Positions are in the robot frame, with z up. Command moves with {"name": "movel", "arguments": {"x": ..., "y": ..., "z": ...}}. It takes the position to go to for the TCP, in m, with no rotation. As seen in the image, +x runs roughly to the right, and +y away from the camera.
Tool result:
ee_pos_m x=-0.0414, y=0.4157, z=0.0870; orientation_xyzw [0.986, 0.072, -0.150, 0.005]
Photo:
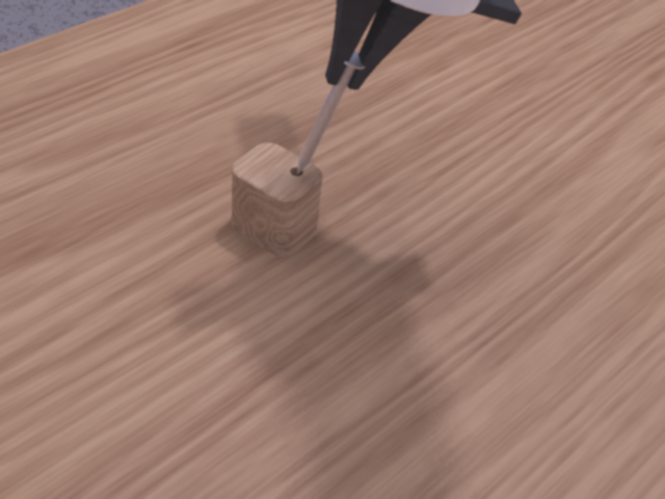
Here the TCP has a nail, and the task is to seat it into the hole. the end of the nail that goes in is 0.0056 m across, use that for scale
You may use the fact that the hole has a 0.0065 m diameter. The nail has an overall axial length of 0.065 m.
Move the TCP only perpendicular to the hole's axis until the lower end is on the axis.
{"name": "movel", "arguments": {"x": -0.0417, "y": 0.4186, "z": 0.0870}}
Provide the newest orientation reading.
[0.986, 0.072, -0.150, 0.005]
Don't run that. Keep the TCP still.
{"name": "movel", "arguments": {"x": -0.0414, "y": 0.4157, "z": 0.0870}}
